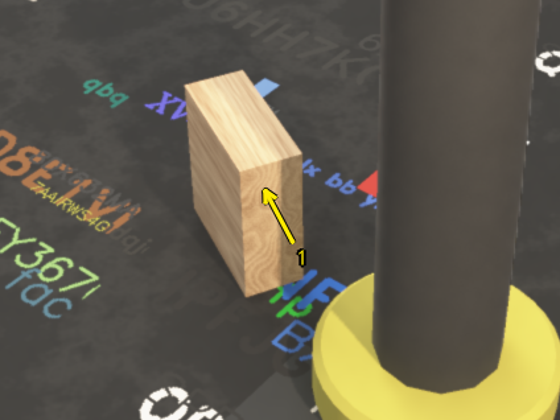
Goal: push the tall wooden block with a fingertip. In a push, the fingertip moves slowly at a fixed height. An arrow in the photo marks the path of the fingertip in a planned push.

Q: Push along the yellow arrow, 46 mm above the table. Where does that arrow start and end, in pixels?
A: From (292, 241) to (265, 190)

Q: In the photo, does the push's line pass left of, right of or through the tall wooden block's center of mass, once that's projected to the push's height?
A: Through it

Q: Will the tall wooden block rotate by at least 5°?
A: No.
